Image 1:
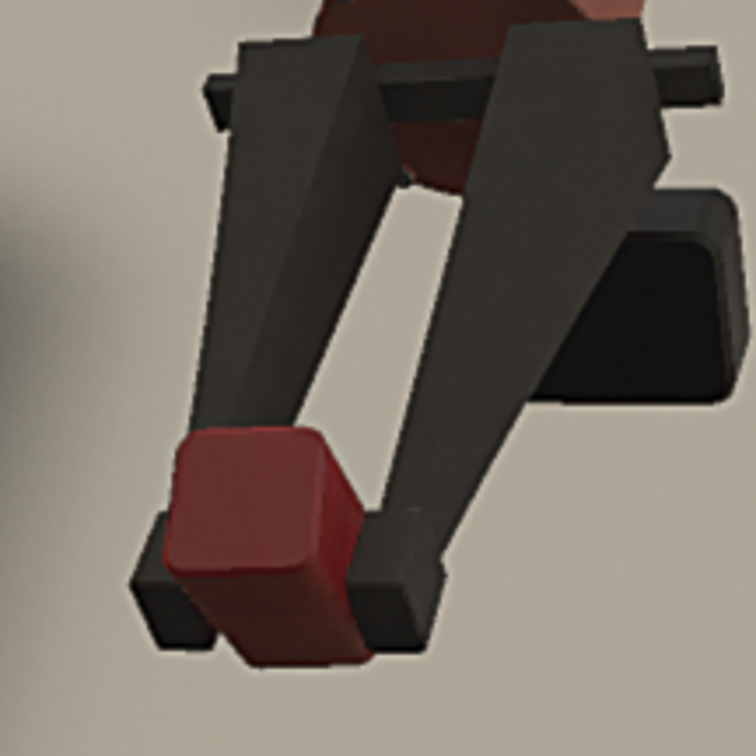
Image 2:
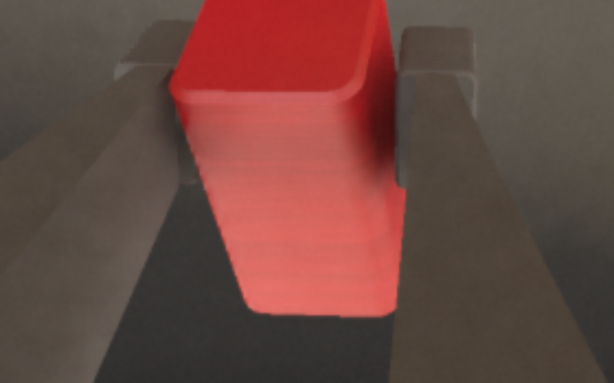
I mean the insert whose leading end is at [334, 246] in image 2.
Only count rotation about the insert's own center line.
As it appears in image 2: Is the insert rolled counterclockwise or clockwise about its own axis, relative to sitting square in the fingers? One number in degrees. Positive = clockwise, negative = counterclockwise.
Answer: 4
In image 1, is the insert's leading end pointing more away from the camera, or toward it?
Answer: toward
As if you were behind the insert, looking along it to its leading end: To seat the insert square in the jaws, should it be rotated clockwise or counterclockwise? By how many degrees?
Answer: counterclockwise, 4°
